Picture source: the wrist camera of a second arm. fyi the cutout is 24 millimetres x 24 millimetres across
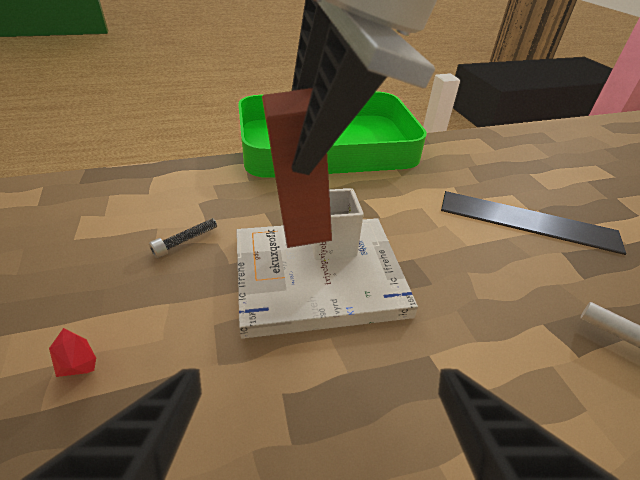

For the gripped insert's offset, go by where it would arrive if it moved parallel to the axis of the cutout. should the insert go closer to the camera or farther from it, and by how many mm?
farther from the camera, 40.0 mm
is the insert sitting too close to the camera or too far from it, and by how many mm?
too close to the camera, 40.0 mm
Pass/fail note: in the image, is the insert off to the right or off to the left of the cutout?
Off to the left
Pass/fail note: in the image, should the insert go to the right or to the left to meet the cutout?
To the right
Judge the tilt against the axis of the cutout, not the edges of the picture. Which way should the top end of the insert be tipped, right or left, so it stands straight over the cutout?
It should be tipped right.
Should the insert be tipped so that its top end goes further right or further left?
right
